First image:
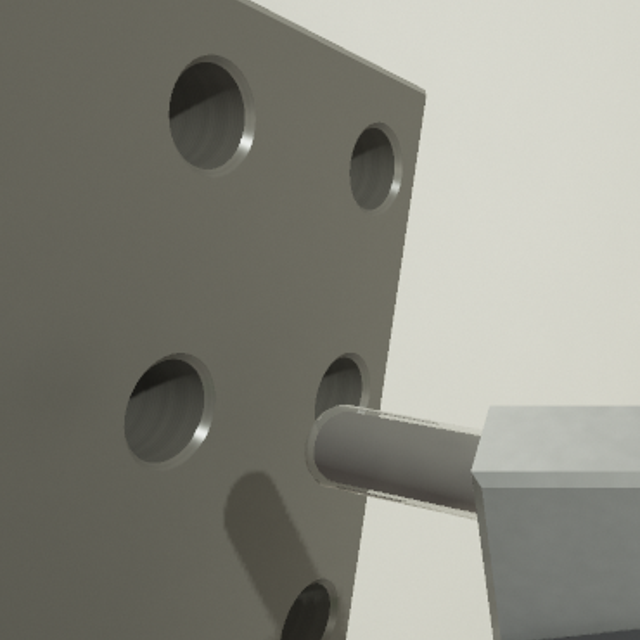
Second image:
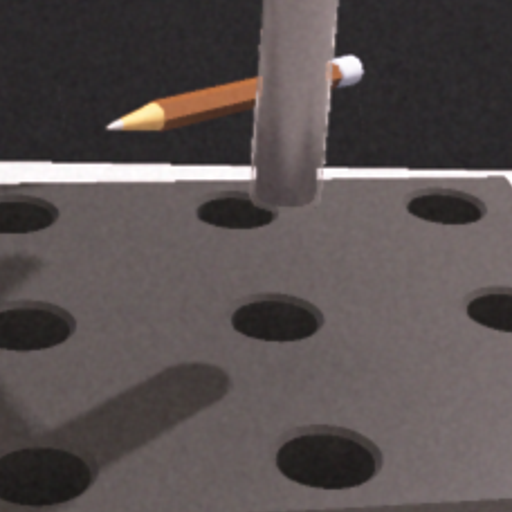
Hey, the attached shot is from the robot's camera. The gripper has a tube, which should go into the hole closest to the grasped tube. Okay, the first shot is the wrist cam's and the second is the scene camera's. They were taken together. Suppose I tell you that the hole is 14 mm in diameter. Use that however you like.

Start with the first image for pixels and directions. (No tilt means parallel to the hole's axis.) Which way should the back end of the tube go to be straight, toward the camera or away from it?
Away from the camera, by 7.6°.

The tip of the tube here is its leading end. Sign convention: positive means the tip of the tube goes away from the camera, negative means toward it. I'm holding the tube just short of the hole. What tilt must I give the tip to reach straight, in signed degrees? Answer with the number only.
-7.6

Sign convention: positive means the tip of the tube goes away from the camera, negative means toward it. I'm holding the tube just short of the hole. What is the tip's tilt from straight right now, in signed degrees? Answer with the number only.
7.6

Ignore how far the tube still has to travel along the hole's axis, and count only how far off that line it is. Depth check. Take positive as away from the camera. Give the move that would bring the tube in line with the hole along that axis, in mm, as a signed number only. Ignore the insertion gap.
-3.9

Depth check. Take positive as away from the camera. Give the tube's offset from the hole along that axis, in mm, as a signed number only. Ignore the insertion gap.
+3.9
